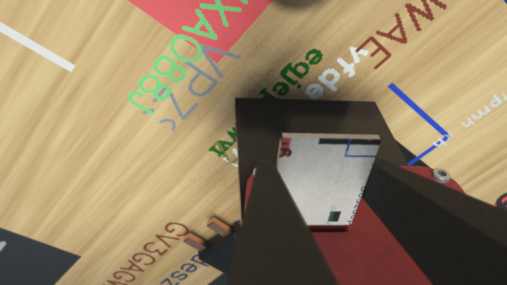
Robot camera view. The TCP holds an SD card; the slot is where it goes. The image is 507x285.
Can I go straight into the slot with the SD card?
Yes. It's lined up and straight, so slide it straight in.

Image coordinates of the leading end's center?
(309, 222)

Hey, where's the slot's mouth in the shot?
(307, 228)

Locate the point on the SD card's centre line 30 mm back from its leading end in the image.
(329, 142)

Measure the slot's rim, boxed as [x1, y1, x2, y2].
[265, 225, 348, 232]

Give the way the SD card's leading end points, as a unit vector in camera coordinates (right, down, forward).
[-0.08, 0.77, 0.63]

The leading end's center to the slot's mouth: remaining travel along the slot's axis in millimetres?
3.1 mm

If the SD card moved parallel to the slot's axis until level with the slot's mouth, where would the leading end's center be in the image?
(307, 229)

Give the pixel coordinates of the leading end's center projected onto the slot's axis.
(309, 222)
